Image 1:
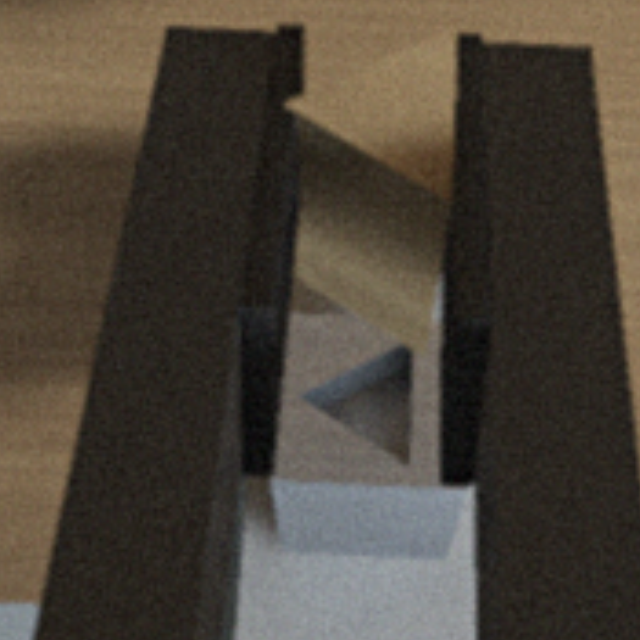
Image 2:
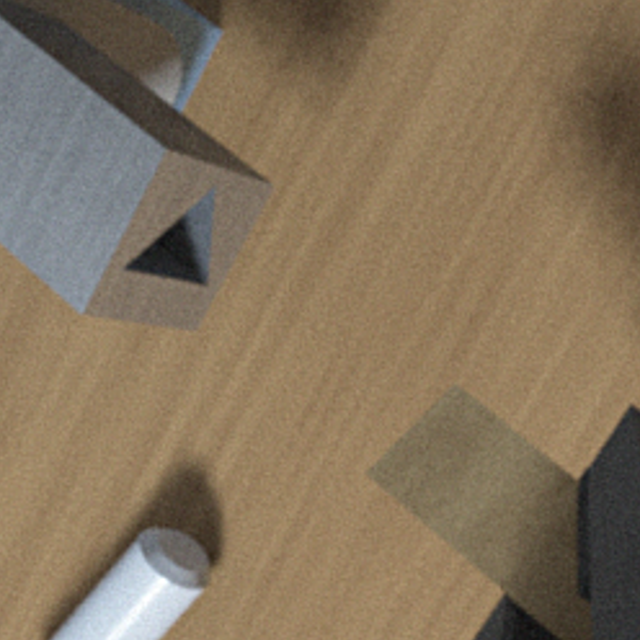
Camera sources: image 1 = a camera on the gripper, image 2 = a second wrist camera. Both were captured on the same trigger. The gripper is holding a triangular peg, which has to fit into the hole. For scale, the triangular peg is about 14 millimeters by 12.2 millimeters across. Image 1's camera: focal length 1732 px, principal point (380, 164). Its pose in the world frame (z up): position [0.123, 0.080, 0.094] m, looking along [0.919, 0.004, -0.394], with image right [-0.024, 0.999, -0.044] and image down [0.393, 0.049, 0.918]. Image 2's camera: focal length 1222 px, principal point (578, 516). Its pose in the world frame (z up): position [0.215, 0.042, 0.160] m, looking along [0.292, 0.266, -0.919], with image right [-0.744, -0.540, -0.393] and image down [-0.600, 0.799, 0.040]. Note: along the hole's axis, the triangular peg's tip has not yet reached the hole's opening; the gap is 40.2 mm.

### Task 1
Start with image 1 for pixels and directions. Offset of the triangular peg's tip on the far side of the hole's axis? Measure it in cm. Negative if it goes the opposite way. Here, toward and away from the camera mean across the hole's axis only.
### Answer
0.0
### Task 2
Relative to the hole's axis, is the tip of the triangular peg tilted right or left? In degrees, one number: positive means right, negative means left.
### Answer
0
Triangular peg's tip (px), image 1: (384, 281)
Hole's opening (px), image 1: (373, 399)
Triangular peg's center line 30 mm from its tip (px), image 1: (394, 149)
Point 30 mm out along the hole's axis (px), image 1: (379, 316)
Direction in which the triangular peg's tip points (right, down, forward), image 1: [-0.02, 0.39, 0.92]
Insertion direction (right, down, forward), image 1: [-0.02, 0.39, 0.92]
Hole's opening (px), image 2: (182, 247)
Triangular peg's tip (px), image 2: (417, 443)
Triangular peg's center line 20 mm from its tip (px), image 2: (550, 552)
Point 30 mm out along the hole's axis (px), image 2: (354, 389)
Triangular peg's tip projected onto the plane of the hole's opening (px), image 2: (182, 249)
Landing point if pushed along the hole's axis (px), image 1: (375, 399)
